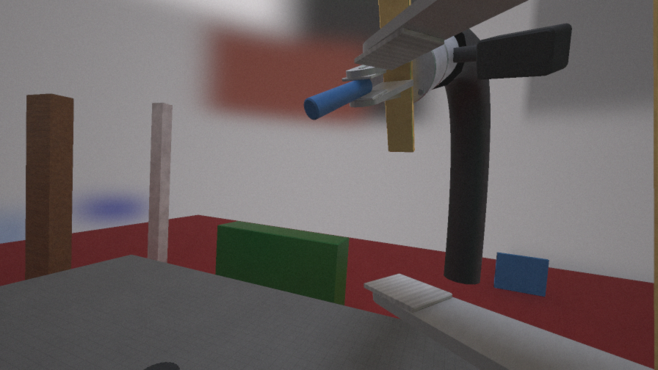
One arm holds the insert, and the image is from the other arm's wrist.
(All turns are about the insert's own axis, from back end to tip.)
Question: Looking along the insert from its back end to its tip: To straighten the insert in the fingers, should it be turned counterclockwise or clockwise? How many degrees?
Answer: Counterclockwise, 16°
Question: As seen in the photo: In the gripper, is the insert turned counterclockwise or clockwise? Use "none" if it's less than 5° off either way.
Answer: Counterclockwise
